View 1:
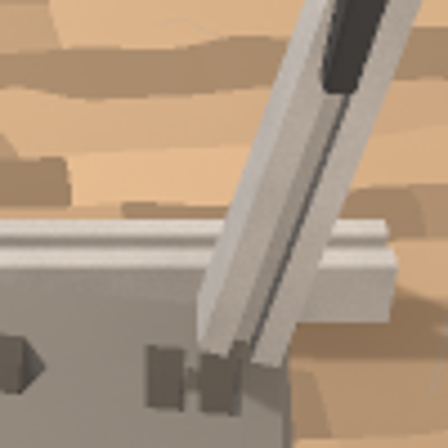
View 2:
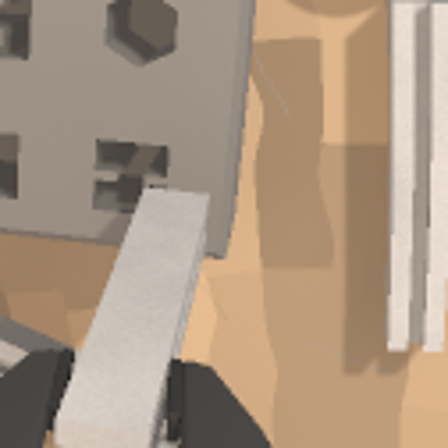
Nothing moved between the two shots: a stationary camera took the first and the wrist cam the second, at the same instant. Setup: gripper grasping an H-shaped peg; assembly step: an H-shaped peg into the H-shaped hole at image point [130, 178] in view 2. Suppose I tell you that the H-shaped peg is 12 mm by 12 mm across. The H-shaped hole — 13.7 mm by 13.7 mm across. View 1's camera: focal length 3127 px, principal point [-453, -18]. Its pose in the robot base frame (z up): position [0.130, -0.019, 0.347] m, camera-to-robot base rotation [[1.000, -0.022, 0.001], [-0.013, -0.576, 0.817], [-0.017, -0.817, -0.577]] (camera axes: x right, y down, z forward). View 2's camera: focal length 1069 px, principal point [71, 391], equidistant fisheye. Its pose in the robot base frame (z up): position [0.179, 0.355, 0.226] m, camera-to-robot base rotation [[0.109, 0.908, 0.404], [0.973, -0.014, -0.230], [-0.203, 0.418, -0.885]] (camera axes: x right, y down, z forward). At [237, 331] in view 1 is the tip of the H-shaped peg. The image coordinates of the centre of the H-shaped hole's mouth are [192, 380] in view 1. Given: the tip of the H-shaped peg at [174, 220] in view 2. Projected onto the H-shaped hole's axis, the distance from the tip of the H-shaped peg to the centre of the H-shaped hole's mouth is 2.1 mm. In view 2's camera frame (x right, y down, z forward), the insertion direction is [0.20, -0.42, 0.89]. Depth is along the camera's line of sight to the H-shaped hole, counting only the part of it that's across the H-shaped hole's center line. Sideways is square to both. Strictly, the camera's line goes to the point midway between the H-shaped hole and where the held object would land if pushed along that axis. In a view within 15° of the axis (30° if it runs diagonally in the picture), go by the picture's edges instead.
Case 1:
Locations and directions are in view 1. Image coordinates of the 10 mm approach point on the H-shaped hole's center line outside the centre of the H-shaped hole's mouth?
[199, 328]

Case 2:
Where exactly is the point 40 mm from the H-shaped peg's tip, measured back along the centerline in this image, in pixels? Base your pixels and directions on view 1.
[315, 125]

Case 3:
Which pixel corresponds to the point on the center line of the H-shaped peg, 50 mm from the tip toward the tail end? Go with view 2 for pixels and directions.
[130, 364]

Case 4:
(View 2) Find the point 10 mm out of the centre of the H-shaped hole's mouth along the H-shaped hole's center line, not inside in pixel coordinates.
[121, 191]

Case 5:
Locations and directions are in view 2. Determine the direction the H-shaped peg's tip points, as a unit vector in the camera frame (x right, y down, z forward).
[0.21, -0.56, 0.80]

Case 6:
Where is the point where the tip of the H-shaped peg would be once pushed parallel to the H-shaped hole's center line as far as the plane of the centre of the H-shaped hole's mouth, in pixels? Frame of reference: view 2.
[176, 217]

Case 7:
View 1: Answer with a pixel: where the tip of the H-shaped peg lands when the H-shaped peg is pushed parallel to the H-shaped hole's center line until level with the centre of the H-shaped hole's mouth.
[236, 342]

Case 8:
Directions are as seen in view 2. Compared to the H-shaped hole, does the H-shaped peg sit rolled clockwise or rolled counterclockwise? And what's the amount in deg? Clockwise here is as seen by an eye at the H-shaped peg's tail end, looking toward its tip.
0°

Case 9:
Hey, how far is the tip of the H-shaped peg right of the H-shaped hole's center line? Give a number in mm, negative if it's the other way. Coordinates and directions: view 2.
11

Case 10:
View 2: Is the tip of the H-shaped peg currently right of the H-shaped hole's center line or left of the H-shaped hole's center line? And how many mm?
Right, 11 mm

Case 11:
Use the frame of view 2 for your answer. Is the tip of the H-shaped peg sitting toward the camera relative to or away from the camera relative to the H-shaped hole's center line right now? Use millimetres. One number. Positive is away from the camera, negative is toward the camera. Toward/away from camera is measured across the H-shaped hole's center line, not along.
3

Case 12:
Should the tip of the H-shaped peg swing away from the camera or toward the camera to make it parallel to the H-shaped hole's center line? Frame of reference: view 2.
Away
